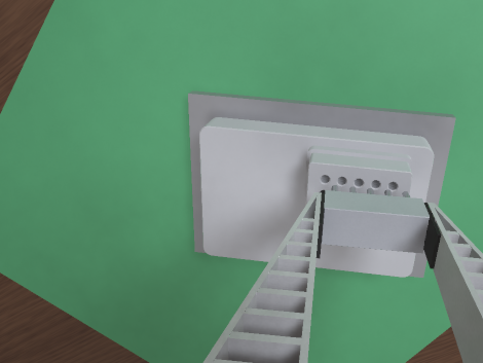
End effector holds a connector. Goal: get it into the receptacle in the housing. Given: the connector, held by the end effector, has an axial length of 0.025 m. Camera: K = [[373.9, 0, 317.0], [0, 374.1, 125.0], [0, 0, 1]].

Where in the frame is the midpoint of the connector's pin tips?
[369, 198]
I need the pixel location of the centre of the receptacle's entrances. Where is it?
[357, 190]
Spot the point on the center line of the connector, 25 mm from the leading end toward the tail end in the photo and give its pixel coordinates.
[374, 231]
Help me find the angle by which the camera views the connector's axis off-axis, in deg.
30°
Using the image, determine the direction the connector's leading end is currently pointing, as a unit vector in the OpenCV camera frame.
[0.05, -0.33, 0.94]
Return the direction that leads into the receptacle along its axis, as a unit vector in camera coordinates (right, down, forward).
[0.08, -0.32, 0.94]
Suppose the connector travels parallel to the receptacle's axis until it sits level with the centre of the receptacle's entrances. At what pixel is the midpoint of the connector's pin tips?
[368, 191]
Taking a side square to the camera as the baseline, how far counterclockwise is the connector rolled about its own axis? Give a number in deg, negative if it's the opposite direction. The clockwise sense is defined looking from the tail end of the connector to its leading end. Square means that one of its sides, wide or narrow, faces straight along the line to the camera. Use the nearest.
-14
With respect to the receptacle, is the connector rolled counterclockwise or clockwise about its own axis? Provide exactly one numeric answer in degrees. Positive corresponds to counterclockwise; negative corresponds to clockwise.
0
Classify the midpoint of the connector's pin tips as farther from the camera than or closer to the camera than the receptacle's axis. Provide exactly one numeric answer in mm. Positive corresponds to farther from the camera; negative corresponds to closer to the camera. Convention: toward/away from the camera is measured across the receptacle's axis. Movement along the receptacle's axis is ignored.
1
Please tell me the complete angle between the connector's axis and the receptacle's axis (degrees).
2°
